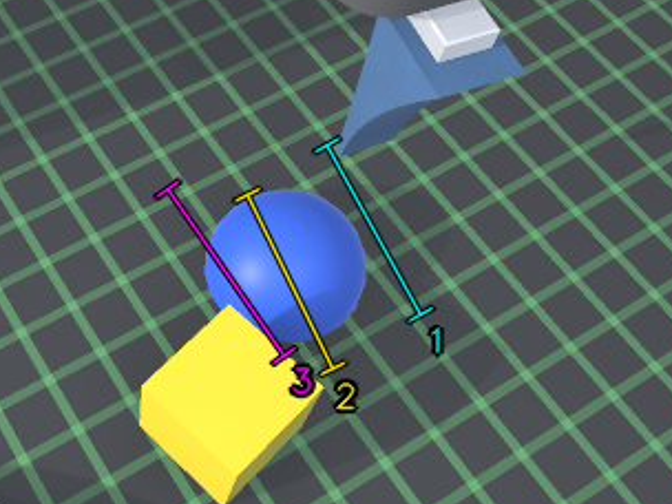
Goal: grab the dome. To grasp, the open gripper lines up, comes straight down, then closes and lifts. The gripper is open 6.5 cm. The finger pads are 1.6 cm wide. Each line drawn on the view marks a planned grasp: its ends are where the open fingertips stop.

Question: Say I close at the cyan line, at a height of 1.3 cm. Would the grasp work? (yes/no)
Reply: no
